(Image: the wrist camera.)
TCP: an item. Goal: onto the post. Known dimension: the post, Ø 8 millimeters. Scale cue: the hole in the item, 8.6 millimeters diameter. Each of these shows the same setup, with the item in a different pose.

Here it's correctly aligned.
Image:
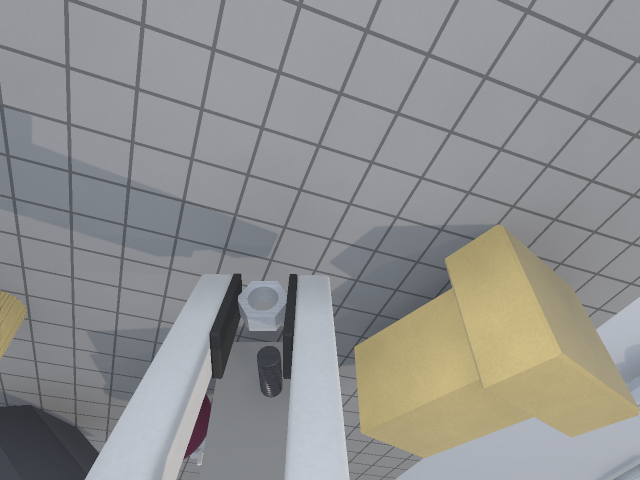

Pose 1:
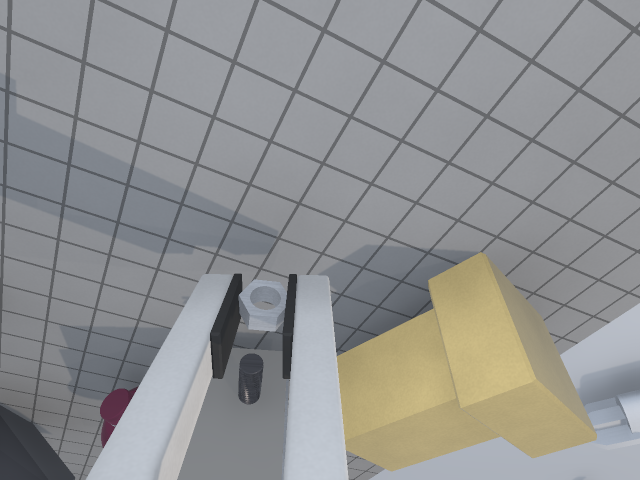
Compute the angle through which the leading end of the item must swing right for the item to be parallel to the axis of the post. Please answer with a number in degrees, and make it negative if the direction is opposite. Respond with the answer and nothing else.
2
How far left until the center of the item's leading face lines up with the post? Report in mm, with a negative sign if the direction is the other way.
2.4
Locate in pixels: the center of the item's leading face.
[263, 312]
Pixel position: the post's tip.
[251, 363]
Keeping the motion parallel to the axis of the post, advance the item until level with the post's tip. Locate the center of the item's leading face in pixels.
[258, 362]
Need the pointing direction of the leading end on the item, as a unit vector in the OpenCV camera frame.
[-0.17, 0.73, 0.66]
